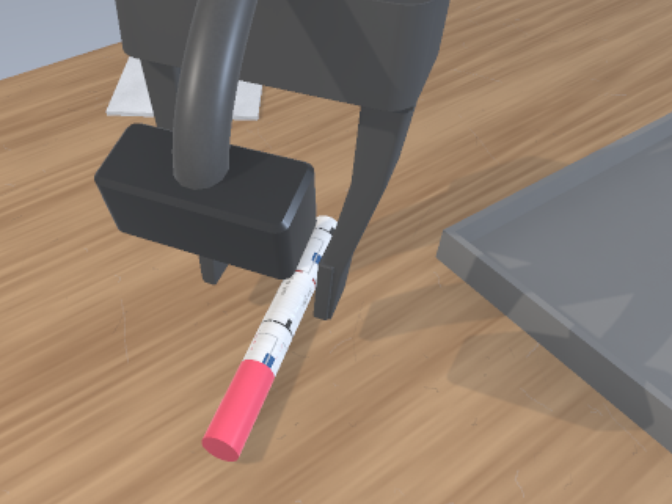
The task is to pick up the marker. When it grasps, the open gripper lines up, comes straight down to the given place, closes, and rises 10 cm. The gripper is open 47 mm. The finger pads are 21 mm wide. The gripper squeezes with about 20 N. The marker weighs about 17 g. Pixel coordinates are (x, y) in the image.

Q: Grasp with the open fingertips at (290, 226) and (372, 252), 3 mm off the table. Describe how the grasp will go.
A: It's held firmly, and lifts cleanly.
